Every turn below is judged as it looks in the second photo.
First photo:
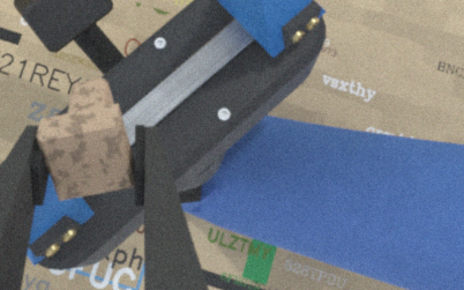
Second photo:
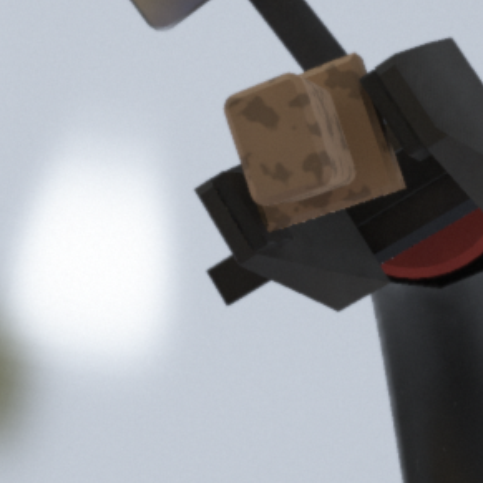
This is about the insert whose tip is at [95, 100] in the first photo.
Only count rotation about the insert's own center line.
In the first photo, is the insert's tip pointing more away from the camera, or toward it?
Away

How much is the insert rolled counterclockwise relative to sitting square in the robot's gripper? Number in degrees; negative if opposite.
-14

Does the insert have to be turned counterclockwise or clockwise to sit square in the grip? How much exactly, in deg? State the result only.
Counterclockwise, 14°
